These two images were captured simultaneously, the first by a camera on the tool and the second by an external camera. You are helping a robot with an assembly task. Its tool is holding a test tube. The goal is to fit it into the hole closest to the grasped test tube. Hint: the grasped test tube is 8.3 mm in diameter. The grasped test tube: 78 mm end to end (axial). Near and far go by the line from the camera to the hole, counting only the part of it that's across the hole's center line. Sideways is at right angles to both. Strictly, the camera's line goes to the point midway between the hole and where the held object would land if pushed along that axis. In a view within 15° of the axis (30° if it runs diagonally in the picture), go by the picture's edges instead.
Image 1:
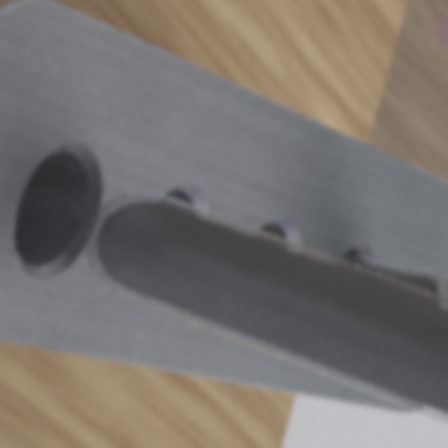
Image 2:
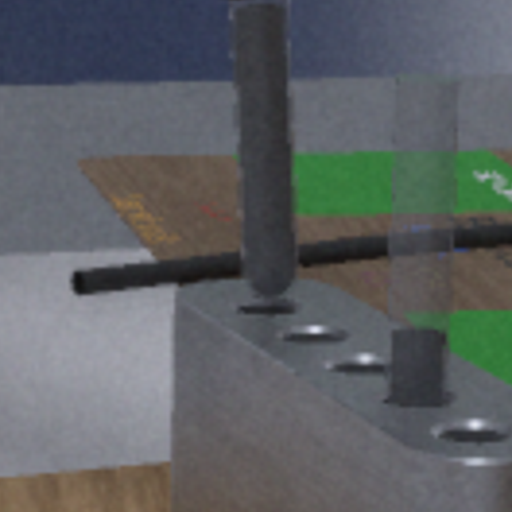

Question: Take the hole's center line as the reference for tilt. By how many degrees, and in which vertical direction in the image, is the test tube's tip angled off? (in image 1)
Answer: 6.0° up
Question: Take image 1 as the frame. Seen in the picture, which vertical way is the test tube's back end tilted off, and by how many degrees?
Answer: Down, 6.0°
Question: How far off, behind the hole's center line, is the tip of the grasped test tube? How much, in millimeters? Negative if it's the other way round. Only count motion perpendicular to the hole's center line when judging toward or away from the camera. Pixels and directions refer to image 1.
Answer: 3.3
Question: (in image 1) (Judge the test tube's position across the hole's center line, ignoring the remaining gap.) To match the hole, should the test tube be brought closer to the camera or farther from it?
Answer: Closer
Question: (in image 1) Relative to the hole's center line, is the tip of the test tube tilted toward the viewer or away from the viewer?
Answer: toward
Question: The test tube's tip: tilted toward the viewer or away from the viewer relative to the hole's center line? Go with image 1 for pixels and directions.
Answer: toward
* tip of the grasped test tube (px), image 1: (97, 227)
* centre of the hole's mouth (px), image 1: (59, 210)
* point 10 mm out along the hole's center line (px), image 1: (163, 236)
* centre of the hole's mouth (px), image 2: (266, 306)
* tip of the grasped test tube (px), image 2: (272, 300)
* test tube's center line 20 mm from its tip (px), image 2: (266, 169)
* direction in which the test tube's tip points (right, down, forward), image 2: [0.01, 0.95, 0.30]
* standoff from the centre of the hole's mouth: 1.7 mm
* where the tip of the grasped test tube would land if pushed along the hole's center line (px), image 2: (272, 311)
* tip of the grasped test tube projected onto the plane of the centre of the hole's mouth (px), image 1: (81, 223)
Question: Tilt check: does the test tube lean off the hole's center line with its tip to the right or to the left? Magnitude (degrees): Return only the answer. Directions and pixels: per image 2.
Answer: right, 3.9°
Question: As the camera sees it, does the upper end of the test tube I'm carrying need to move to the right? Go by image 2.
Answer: Yes
